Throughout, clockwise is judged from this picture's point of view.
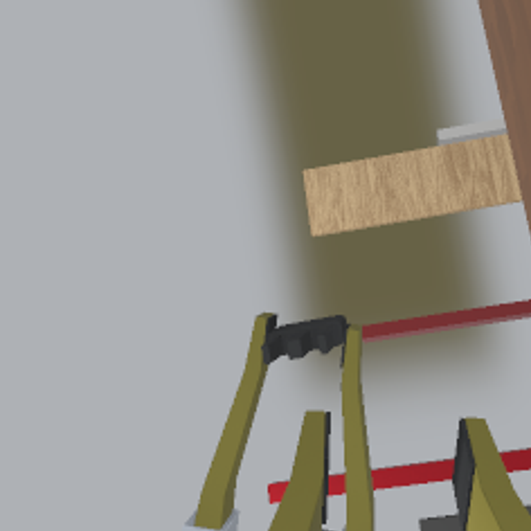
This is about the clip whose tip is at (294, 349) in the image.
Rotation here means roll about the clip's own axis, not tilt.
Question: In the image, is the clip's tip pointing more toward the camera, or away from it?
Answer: Toward
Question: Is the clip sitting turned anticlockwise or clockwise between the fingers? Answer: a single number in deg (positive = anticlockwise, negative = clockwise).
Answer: 17.7
